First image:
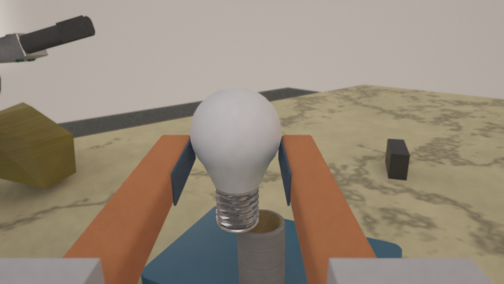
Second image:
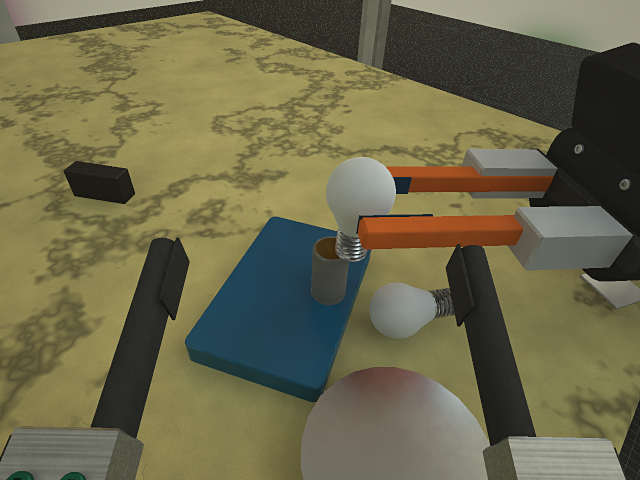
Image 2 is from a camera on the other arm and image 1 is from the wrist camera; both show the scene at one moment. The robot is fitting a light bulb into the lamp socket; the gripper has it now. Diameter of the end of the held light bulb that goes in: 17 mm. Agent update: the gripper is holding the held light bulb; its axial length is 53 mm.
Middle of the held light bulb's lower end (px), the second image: (350,251)
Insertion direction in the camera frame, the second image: [-0.04, 0.75, 0.66]
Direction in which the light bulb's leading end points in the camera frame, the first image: [0.00, 0.94, 0.34]
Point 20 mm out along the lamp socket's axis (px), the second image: (334,219)
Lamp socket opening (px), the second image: (331,248)
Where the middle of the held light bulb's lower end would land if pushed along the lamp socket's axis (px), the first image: (238,233)
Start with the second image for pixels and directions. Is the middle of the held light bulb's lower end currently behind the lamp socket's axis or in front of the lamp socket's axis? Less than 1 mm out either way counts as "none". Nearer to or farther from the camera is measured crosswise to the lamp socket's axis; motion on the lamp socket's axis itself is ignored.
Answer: In front
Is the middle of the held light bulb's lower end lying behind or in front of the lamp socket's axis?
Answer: In front
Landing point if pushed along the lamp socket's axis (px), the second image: (349,259)
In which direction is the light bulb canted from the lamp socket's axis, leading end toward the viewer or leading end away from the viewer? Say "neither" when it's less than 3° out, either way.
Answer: neither
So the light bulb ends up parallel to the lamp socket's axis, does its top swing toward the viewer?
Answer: Yes
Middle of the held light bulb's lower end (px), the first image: (237,221)
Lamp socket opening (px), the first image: (260,221)
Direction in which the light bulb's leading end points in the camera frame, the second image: [-0.07, 0.77, 0.64]
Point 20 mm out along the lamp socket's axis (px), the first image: (259,178)
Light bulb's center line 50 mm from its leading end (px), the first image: (235,95)
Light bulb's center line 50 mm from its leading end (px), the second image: (364,167)
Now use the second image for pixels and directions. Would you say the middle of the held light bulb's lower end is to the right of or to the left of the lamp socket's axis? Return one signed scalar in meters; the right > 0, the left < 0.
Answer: 0.0103
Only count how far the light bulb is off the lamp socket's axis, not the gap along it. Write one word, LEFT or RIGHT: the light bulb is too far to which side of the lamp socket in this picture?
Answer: RIGHT
